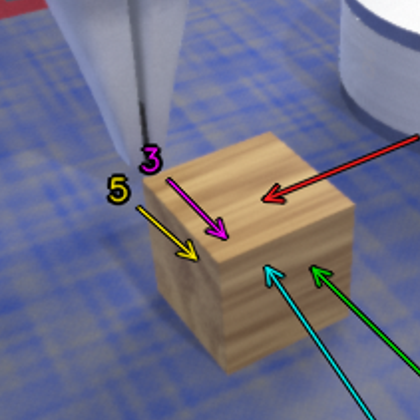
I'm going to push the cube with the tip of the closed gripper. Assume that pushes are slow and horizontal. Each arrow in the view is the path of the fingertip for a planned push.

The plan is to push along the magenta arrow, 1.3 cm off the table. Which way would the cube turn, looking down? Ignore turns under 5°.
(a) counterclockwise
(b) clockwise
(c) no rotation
c
